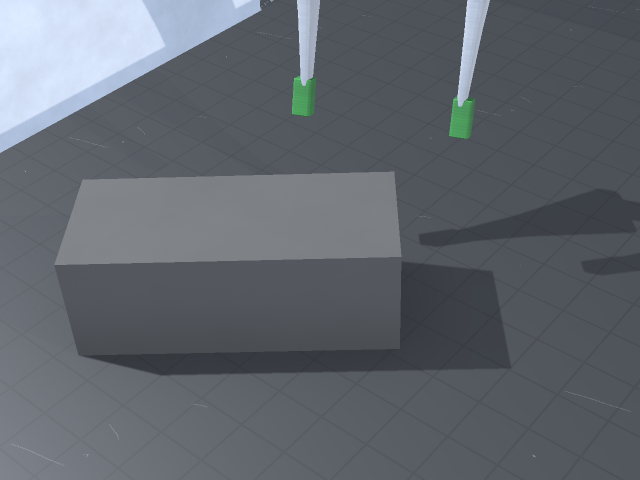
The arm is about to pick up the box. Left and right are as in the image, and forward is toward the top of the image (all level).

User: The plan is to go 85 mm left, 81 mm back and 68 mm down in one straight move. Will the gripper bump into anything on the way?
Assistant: Yes
